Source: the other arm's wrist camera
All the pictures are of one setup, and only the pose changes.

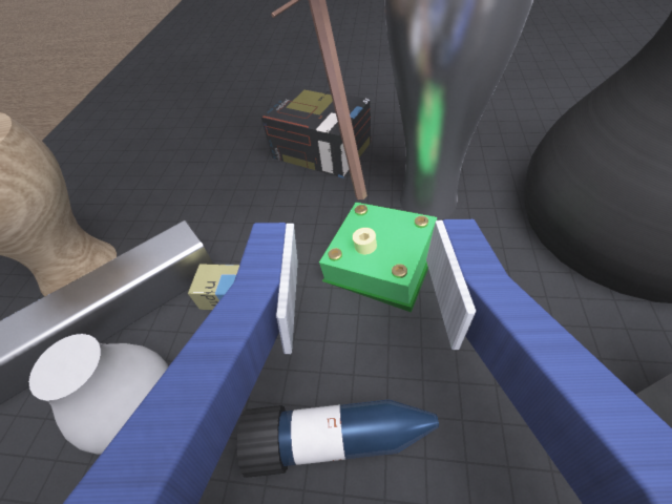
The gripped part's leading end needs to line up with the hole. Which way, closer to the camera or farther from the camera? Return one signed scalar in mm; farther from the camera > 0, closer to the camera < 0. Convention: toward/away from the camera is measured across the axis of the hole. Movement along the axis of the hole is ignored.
-3.0
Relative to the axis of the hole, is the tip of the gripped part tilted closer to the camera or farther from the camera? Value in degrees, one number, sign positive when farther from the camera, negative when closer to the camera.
-2
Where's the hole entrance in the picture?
(363, 236)

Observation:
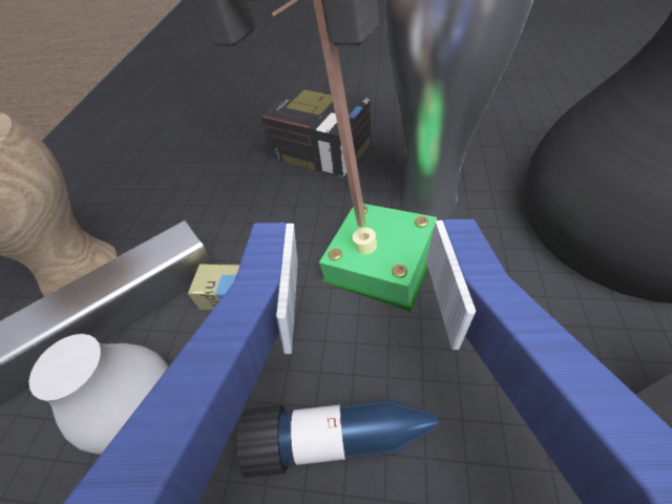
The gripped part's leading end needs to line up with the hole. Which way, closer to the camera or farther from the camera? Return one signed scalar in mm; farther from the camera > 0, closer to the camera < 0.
0.0
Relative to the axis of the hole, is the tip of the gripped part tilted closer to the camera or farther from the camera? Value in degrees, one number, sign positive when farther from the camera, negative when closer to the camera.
0
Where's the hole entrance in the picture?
(363, 236)

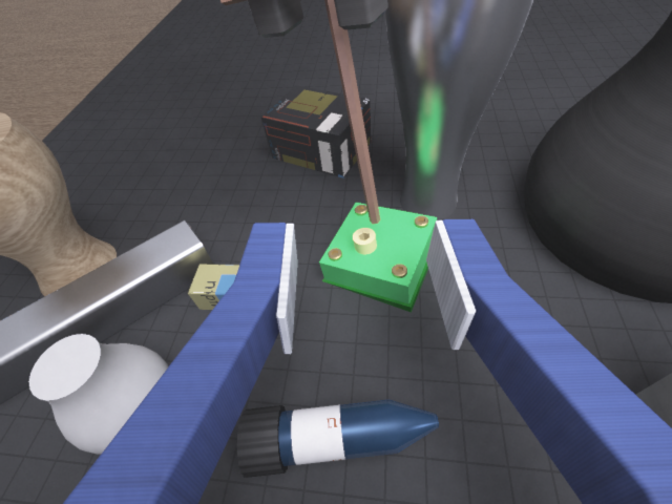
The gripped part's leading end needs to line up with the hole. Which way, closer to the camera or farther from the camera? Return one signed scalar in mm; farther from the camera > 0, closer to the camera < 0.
1.9
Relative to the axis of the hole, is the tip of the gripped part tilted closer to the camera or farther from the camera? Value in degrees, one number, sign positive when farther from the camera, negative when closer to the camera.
-3
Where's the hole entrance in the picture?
(363, 236)

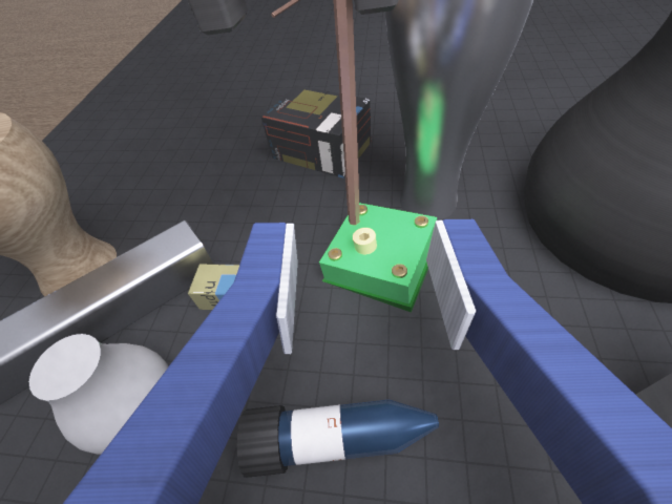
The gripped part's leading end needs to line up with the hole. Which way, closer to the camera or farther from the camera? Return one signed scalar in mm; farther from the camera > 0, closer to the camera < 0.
6.6
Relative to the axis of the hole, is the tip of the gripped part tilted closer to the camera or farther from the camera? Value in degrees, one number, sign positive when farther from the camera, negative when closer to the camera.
1
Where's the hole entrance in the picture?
(363, 236)

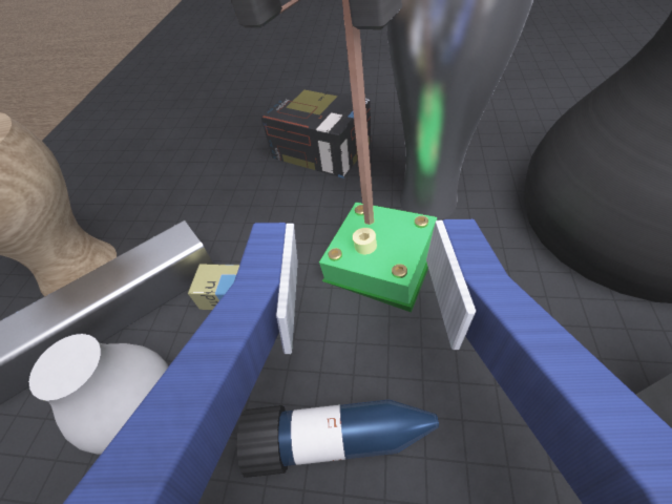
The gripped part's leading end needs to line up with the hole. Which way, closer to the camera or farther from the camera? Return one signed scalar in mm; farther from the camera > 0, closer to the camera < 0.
1.2
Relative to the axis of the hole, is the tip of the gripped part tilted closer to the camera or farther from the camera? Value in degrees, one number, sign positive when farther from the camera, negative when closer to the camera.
-5
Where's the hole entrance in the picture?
(363, 236)

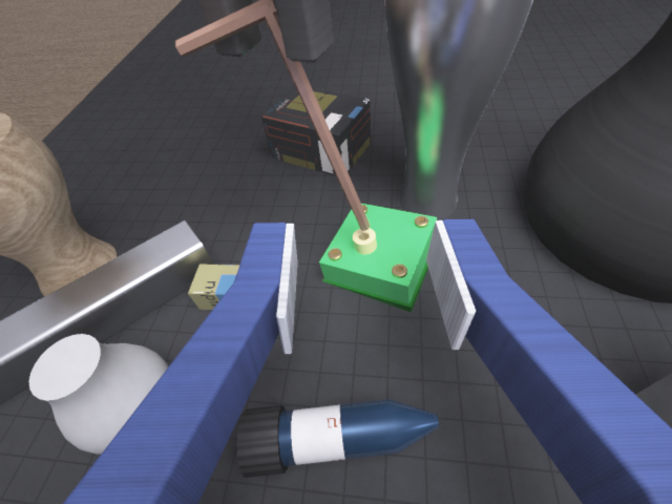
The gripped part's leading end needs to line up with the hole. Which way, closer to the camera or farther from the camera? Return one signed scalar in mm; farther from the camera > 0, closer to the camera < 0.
0.6
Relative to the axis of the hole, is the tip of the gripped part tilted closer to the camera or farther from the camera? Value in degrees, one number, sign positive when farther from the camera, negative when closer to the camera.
-5
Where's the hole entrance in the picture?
(363, 236)

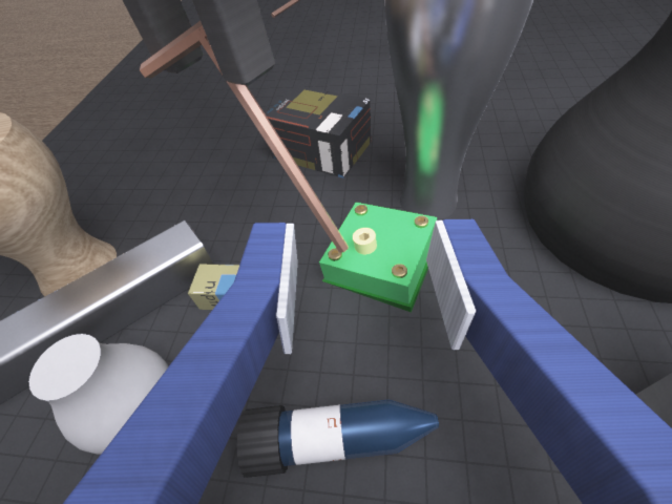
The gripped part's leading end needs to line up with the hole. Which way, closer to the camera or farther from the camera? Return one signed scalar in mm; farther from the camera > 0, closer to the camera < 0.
12.1
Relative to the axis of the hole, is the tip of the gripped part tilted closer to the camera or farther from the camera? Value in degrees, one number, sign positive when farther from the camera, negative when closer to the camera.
-12
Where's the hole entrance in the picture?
(363, 236)

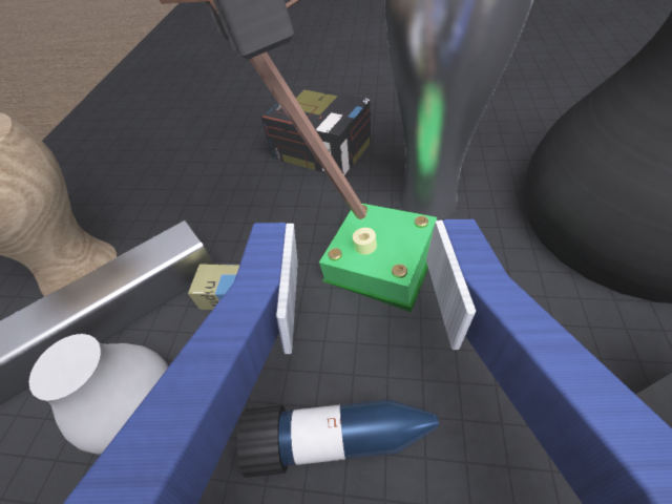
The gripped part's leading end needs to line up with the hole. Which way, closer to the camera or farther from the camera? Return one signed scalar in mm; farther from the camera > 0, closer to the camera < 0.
6.1
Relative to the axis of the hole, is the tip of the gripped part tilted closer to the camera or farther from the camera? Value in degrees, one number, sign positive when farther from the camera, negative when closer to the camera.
6
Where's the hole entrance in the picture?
(363, 236)
